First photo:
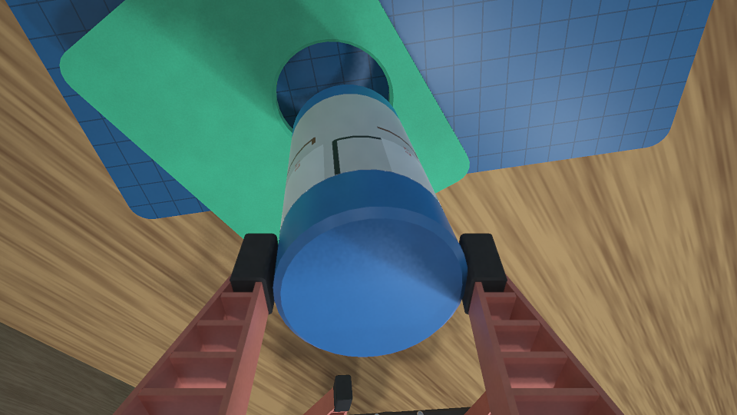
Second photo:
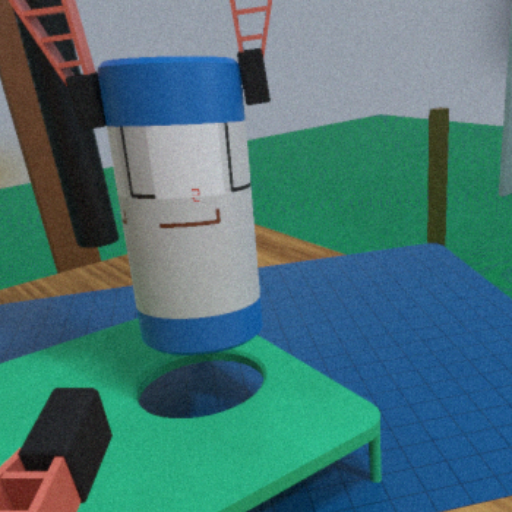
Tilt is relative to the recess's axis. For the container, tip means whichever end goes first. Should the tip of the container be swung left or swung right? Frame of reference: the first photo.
It should be swung right.
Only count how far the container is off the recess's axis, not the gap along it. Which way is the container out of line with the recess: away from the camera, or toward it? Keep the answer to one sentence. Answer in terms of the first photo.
It is out of line away from the camera.
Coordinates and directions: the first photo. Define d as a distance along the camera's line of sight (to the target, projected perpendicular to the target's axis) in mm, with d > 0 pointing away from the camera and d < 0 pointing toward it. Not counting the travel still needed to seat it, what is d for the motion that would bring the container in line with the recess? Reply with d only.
-7
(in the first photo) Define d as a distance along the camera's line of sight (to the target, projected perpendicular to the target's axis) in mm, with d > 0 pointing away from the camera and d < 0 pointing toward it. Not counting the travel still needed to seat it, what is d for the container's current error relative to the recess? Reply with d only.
7
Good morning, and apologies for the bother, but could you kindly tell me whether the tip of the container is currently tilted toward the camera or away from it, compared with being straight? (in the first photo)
Away
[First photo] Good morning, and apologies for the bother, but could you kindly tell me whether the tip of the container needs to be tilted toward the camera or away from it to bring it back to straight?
Toward
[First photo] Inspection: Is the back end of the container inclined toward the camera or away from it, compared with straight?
The back end is inclined 6.3° toward the camera.
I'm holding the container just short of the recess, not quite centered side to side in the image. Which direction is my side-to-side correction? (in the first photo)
Leftward.
